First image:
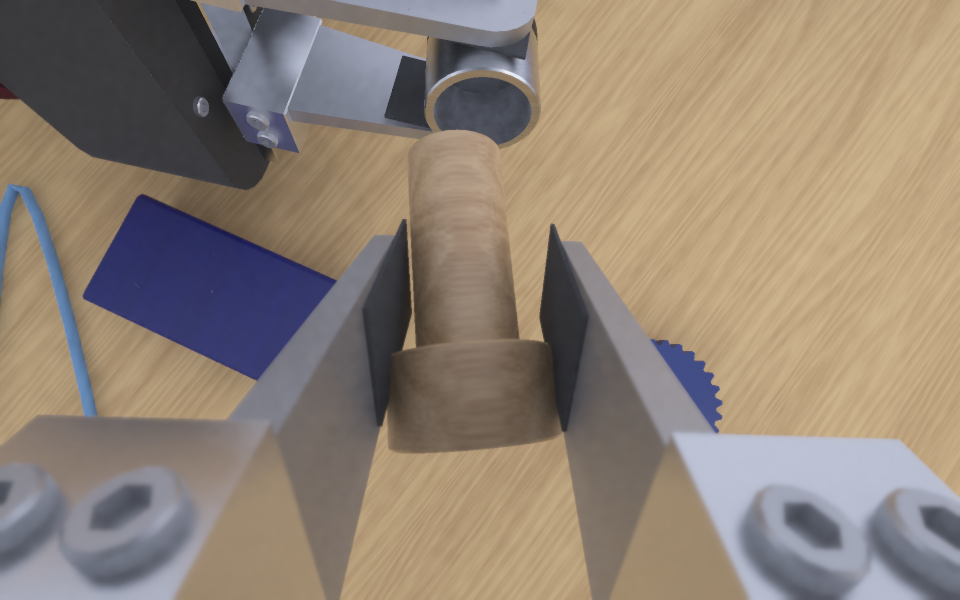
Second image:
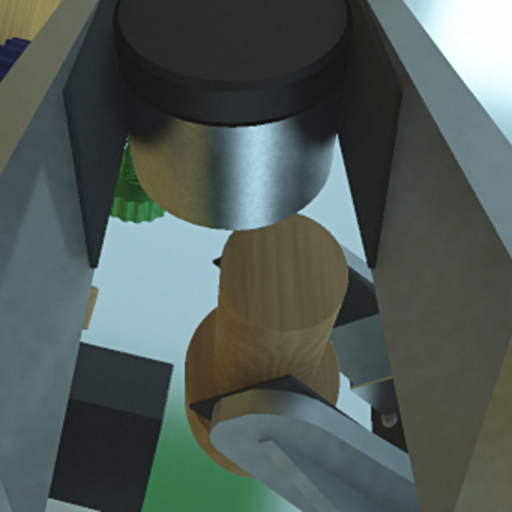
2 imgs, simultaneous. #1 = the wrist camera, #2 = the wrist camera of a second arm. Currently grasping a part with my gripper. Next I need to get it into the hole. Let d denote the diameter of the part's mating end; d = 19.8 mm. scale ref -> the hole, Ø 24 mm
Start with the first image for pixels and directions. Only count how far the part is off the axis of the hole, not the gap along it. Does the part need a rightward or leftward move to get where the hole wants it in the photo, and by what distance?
Rightward, 6.4 mm
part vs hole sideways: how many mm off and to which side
6.4 mm, left
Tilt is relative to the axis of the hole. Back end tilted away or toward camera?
away
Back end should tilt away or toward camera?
toward
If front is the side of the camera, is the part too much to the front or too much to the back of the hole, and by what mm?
Too much to the front, 8.7 mm.
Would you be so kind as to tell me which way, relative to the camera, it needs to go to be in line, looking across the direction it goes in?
Away from the camera
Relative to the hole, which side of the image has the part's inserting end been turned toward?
Left
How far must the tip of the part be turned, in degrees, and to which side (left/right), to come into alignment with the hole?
4.9 degrees, right
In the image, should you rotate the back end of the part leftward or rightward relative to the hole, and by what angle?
Leftward, 4.9°
